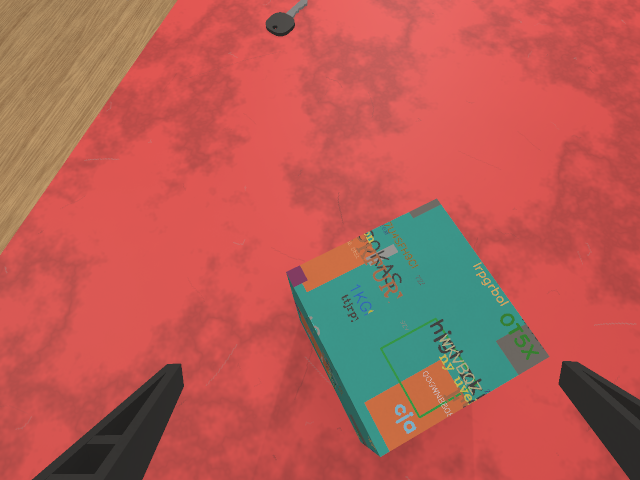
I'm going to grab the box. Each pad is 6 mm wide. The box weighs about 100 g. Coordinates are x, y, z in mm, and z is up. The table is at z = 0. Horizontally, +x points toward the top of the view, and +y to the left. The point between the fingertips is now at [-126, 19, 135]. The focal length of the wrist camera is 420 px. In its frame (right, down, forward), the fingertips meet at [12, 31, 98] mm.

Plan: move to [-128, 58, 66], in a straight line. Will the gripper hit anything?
Yes.

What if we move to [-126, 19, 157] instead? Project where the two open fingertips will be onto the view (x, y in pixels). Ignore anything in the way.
[146, 364] and [619, 361]

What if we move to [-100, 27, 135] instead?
[162, 270] and [503, 267]
